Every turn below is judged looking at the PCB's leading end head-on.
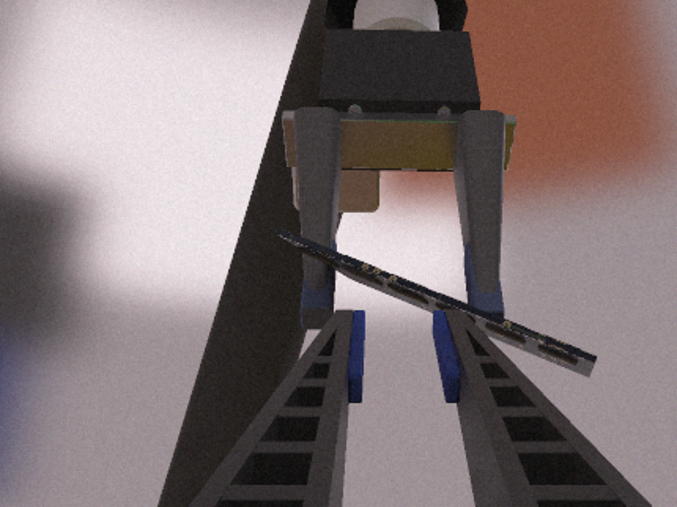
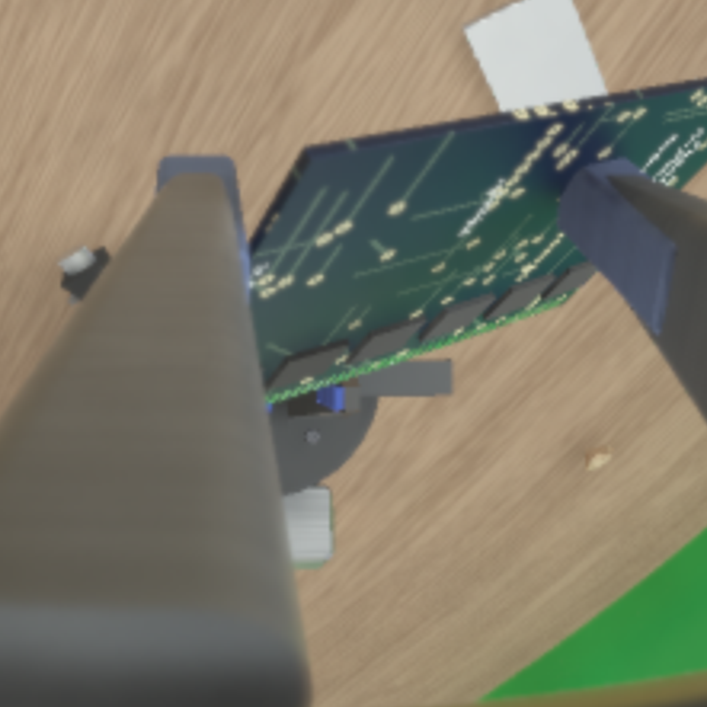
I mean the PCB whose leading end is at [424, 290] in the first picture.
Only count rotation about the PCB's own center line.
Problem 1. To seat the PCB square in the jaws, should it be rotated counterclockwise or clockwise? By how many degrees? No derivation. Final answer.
23.4° counterclockwise
